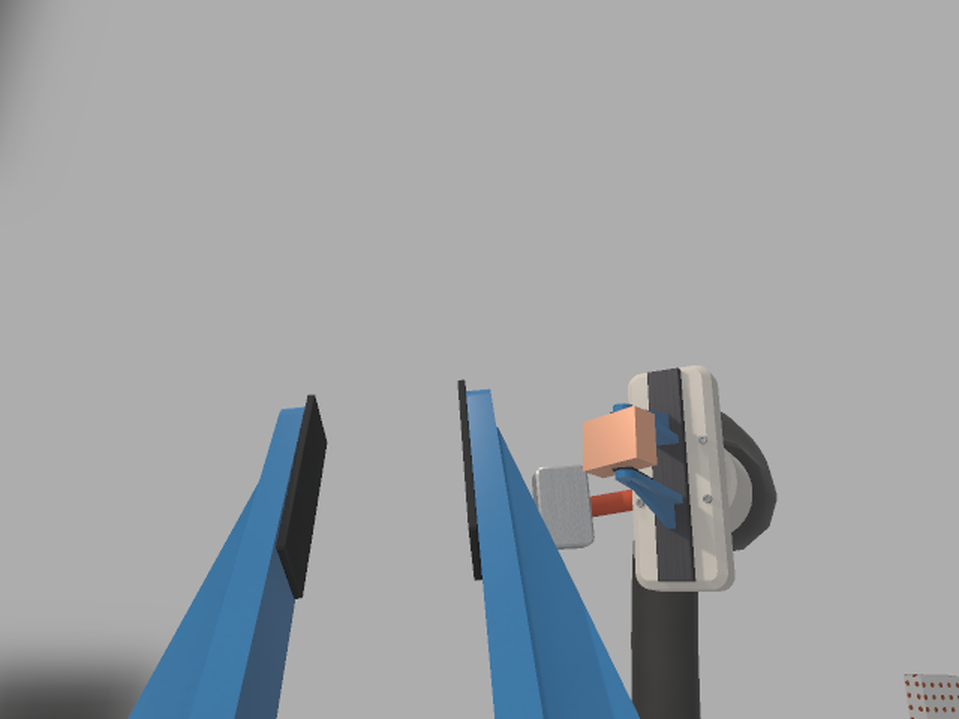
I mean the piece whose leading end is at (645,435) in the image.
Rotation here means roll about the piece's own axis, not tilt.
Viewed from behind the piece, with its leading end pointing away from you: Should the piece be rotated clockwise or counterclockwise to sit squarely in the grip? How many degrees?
4.1 degrees clockwise
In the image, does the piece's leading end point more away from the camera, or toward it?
toward
